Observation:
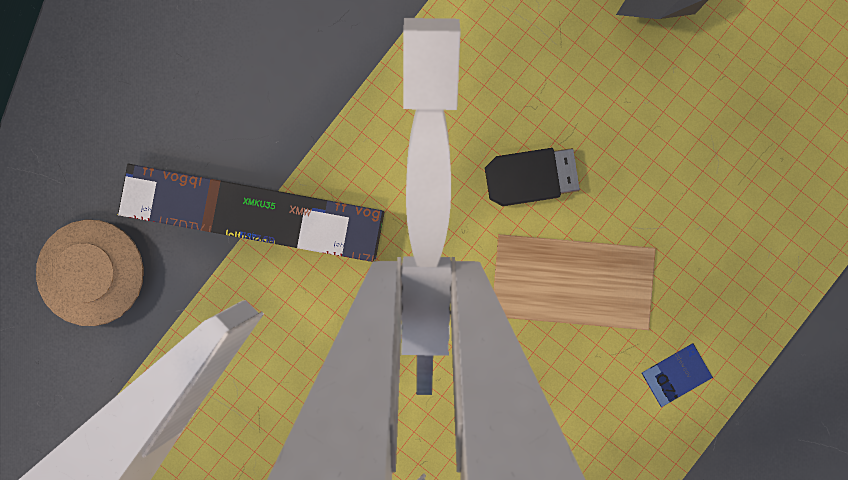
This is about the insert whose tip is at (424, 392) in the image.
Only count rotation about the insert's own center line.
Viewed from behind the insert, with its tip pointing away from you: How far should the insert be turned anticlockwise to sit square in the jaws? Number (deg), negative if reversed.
0
